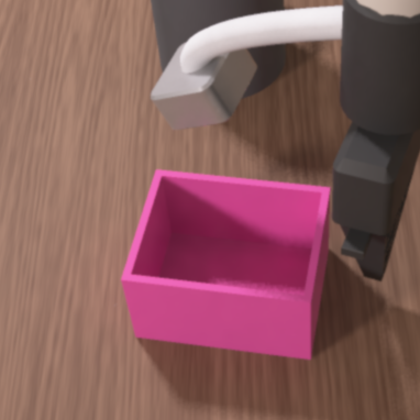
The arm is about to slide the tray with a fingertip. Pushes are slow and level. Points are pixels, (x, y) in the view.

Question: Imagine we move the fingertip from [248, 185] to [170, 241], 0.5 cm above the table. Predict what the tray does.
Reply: It slides, and turns counterclockwise by about 30° (seen from above).
